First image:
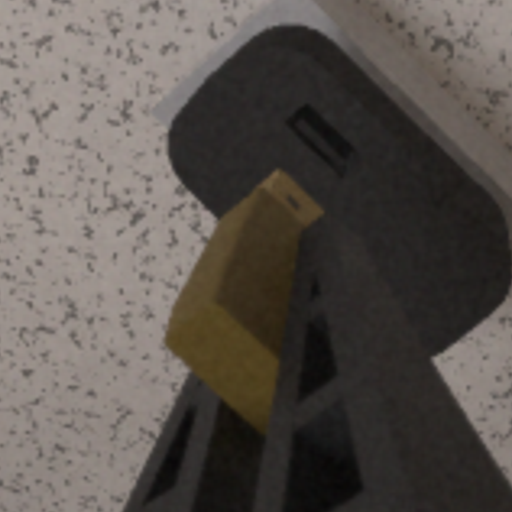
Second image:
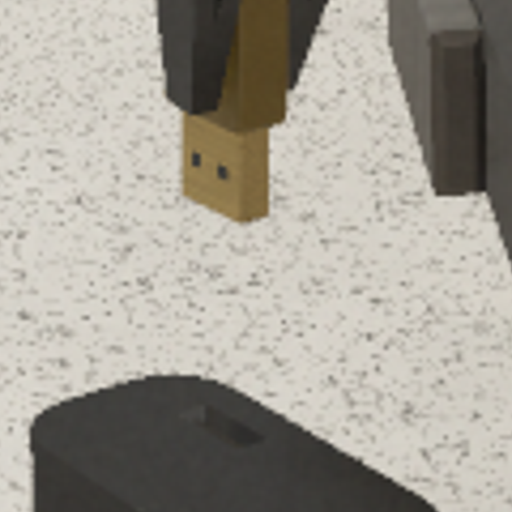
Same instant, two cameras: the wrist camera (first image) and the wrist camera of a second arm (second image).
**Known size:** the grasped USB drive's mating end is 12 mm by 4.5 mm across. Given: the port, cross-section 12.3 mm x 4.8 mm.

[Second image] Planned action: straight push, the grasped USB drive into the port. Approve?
Yes. It's lined up and straight, so push it straight in.
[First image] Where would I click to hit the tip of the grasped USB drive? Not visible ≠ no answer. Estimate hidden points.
[300, 212]
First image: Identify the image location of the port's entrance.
[324, 140]
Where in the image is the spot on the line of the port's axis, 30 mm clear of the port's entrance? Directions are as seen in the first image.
[299, 214]
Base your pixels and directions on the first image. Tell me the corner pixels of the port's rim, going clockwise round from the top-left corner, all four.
[283, 122], [307, 101], [365, 159], [341, 179]
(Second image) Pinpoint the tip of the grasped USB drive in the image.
[224, 206]
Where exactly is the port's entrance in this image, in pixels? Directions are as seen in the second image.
[222, 426]
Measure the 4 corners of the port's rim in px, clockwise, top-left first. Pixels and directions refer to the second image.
[178, 413], [209, 404], [268, 439], [236, 449]
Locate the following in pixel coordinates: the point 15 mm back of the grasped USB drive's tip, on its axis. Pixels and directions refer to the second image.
[225, 89]
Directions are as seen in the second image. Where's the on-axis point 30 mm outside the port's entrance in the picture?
[223, 201]
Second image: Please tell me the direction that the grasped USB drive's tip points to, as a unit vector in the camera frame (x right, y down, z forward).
[0.00, 0.94, 0.33]
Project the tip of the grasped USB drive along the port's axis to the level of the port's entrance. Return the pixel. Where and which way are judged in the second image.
[223, 426]
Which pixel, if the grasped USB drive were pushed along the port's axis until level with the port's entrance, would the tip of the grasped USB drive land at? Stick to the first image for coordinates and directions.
[325, 140]
